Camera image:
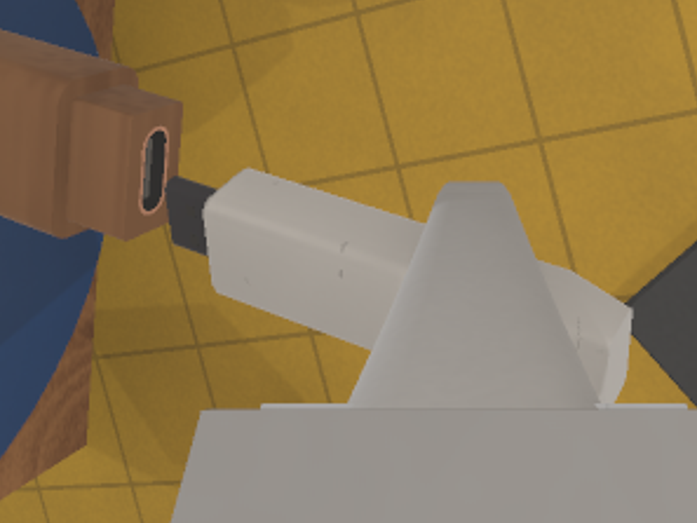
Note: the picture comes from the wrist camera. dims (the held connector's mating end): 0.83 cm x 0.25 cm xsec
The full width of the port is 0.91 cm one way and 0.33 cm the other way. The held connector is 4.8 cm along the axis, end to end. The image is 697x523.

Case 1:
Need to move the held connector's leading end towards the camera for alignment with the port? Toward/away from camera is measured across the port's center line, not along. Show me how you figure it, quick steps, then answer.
Tip at x=174, y=210, port at x=154, y=170
Gap along the axis ≈ 5.4 mm
Pushed straight in, it lands at x=133, y=195
Its miss has a component of 9.7 px towards the camera
Scale that way ≈ 5.74 px/mm
Offset = 9.7 / 5.74 = 1.7 mm
=> no
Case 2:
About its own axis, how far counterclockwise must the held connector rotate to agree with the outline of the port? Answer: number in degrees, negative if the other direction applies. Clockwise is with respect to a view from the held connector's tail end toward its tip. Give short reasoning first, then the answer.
Across its tip, its midline runs from x=169, y=177 to x=178, y=241
Matched to the port, that would run from x=177, y=172 to x=171, y=246
So it's rolled about 16° counterclockwise
=> -16
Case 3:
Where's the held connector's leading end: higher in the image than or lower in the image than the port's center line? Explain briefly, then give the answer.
Tip at x=174, y=210, port at x=154, y=170
Gap along the axis ≈ 5.4 mm
Pushed straight in, it lands at x=133, y=195
Its miss has a component of 30.5 px down in the image
Scale that way ≈ 9.7 px/mm
Offset = 30.5 / 9.7 = 3.1 mm
=> lower
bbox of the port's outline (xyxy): [141, 130, 166, 210]
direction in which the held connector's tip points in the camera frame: [-0.89, -0.22, 0.39]
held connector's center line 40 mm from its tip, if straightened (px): x=529, y=333
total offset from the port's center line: 3.6 mm
